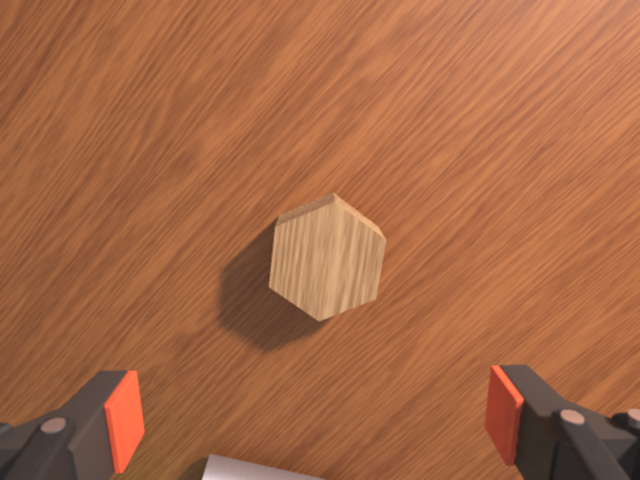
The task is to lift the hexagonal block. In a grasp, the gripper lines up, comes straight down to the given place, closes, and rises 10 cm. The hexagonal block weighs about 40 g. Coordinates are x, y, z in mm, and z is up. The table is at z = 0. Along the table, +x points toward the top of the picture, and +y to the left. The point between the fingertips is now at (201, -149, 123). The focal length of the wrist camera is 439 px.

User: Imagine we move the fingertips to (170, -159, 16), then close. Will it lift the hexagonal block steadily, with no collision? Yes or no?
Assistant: No

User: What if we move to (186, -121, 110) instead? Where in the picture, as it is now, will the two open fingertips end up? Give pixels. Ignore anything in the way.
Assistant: (71, 419) and (379, 414)

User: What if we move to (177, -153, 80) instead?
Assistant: (199, 387) and (449, 383)

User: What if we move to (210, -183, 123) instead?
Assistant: (259, 373) and (609, 368)

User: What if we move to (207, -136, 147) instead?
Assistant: (38, 446) and (471, 438)
